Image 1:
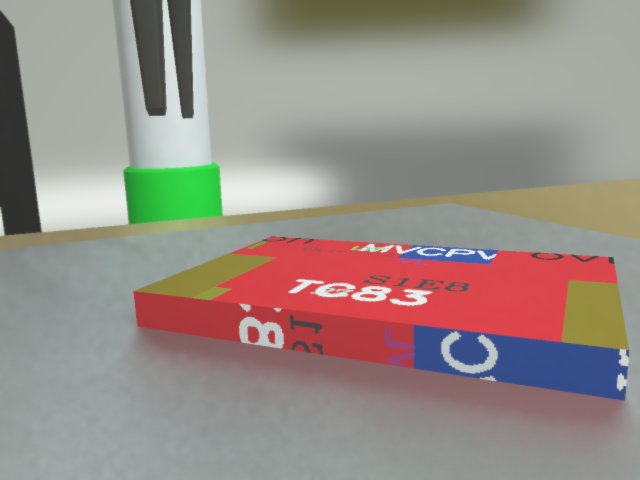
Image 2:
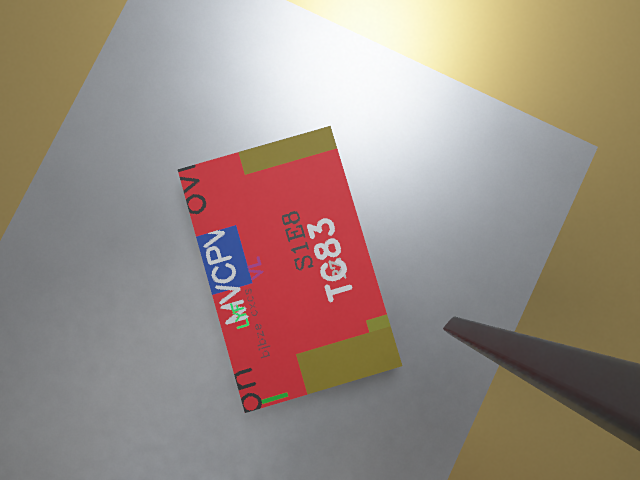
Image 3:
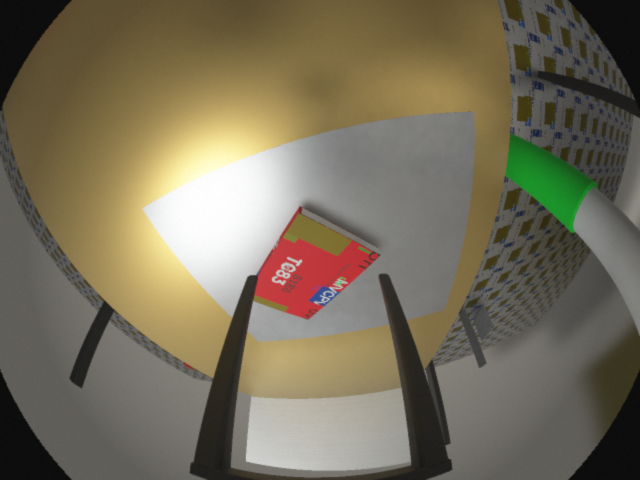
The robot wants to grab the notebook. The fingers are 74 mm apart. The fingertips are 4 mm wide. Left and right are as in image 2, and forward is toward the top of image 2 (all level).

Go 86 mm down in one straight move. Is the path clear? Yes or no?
No
